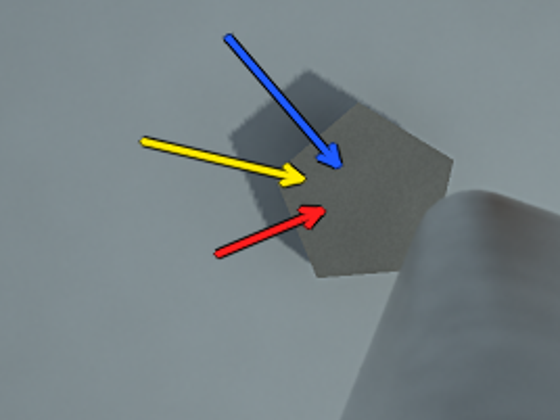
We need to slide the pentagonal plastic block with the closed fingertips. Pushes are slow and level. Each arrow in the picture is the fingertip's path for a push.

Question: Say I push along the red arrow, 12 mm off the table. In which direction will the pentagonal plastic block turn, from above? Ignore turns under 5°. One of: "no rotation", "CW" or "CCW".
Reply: no rotation
